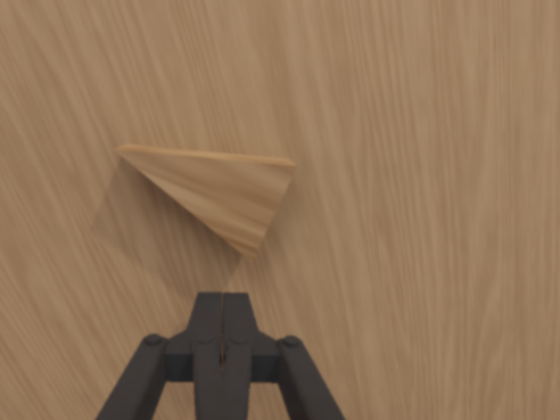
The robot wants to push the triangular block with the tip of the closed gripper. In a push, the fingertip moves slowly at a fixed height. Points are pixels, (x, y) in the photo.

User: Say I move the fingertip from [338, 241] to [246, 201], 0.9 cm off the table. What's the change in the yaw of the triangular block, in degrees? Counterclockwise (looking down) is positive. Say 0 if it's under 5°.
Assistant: 0
